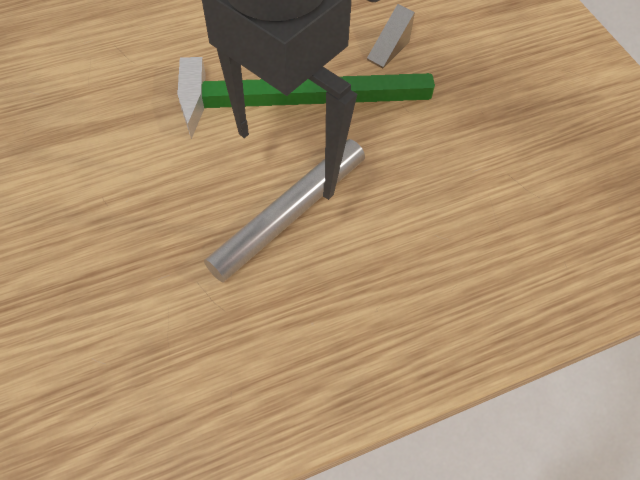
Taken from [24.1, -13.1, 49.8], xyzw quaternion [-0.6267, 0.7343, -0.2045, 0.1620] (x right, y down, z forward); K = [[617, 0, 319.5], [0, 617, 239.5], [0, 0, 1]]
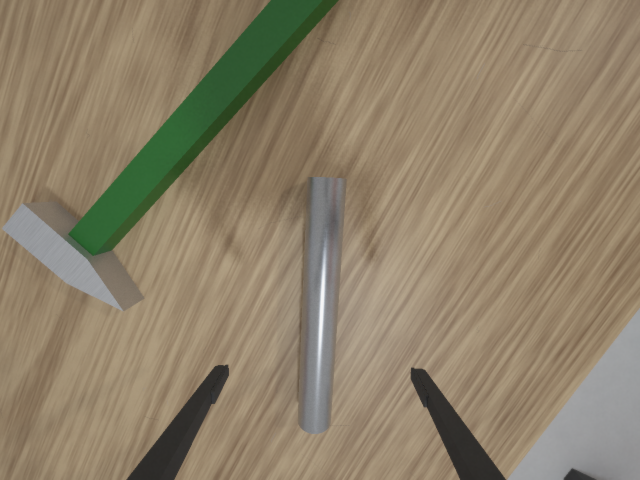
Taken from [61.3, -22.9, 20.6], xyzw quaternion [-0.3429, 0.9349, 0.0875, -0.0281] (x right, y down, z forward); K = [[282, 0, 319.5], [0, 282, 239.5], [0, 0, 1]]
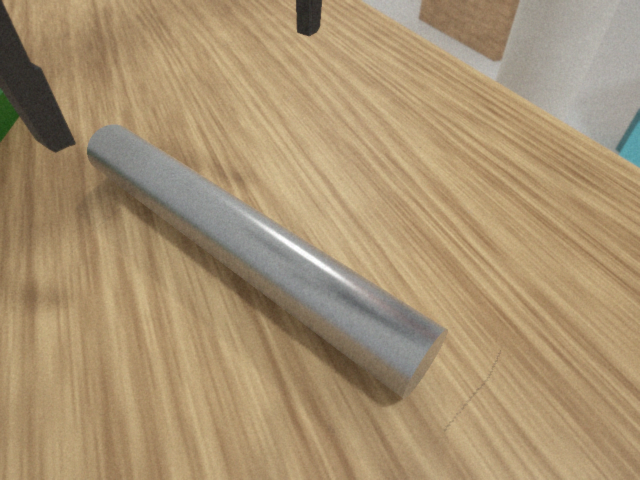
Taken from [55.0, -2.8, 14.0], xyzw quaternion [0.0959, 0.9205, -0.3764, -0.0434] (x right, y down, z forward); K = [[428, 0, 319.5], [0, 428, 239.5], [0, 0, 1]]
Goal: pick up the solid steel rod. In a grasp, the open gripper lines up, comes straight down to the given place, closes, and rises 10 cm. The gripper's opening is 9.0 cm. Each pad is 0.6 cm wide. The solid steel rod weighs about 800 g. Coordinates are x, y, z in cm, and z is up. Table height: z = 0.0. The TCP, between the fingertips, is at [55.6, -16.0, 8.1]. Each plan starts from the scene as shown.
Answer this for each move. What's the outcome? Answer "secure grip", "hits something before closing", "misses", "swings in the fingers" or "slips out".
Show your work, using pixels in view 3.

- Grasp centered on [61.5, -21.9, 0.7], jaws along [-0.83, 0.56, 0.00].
Open fingertips: [44, 158] and [188, 201]
Their height above the table: 0.7 cm
Way in: a finger hits the solid steel rod at [176, 173].
Answer: hits something before closing

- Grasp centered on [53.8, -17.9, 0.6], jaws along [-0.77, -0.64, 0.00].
Open fingertips: [200, 269] and [332, 168]
Their height above the table: 0.6 cm
Way in: clear.
The fingers overlap it by 2.1 cm from their tips.
Width at the pads: 2.6 cm
Once gripped, the pads press on it head-on.
Weight: about 800 g
Center of mass: [232, 231], 0.1 cm horizontally from the middle of where it's gripped
The pads can hold that.
Answer: secure grip

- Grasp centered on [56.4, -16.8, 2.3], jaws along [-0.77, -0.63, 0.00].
Open fingertips: [118, 272] and [286, 158]
Their height above the table: 2.3 cm
Way in: clear.
The fingers overlap it by 0.4 cm from their tips.
They meet a corner or a slope.
That's too steep for friction to hold.
Answer: slips out

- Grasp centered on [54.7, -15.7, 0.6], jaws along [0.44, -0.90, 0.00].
Open fingertips: [212, 194] and [328, 316]
Their height above the table: 0.6 cm
Way in: a finger hits the solid steel rod at [336, 279].
Answer: hits something before closing

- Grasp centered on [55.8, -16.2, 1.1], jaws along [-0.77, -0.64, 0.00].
Open fingertips: [144, 303] and [302, 184]
Their height above the table: 1.1 cm
Way in: clear.
The fingers overlap it by 1.6 cm from their tips.
Width at the pads: 2.6 cm
Once gripped, the pads press on it head-on.
Weight: about 800 g
Center of mass: [232, 231], 0.1 cm horizontally from the middle of where it's gripped
The pads can hold that.
Answer: secure grip
